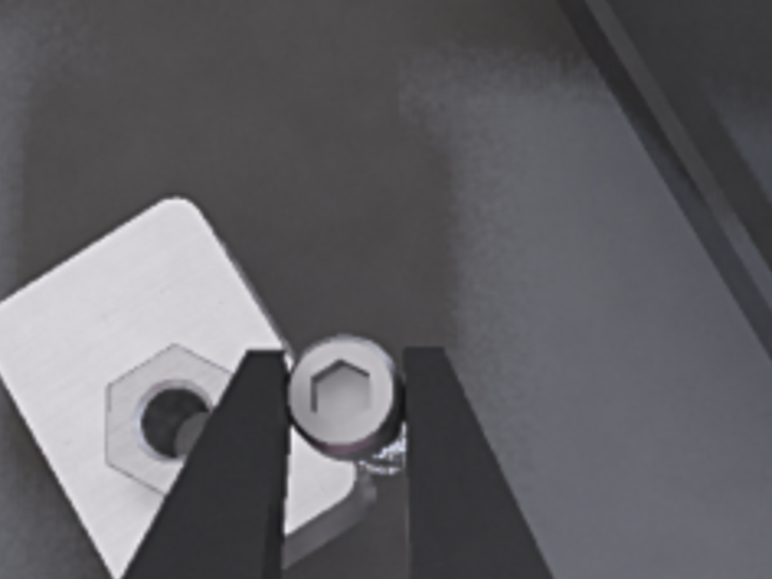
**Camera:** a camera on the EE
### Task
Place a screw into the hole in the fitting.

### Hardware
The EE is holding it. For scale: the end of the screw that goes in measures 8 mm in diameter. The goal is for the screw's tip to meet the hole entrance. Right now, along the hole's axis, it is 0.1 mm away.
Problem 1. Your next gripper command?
Move the screw 26 mm left and 4 mm up in the image. Then slide it straight in.
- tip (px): [381, 444]
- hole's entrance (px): [173, 420]
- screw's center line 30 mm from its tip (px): [342, 394]
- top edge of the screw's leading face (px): [381, 413]
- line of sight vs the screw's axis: 13°
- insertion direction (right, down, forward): [0.12, 0.22, 0.97]
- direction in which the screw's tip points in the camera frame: [0.12, 0.22, 0.97]
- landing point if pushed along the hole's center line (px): [381, 444]
